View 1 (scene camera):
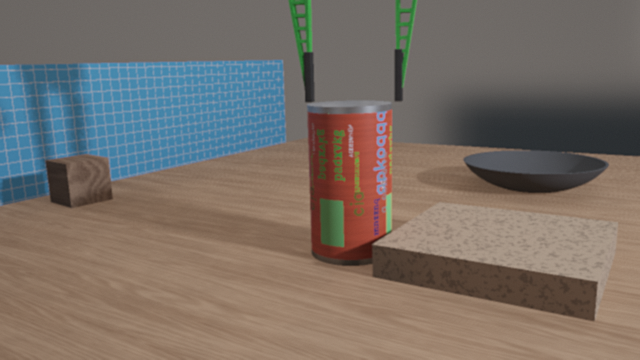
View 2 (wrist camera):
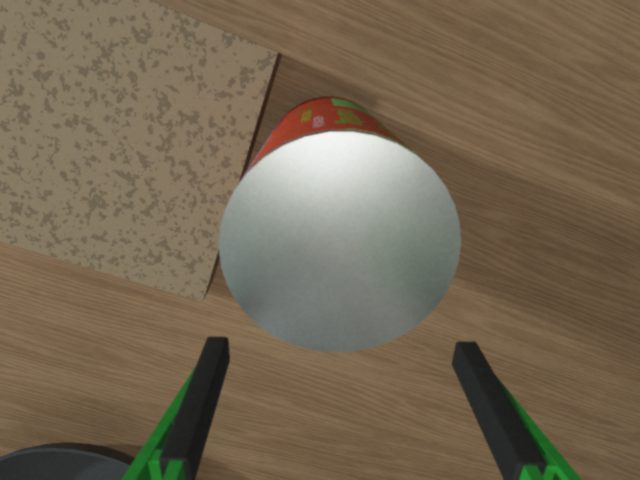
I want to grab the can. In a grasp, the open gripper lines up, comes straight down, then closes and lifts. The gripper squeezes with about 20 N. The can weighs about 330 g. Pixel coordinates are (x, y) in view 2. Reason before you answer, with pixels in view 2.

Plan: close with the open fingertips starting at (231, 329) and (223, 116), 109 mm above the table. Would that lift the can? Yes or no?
Way in: clear.
The fingers overlap it by 13 mm from their tips.
They meet a corner or a slope.
That's too steep for friction to hold.
Answer: No
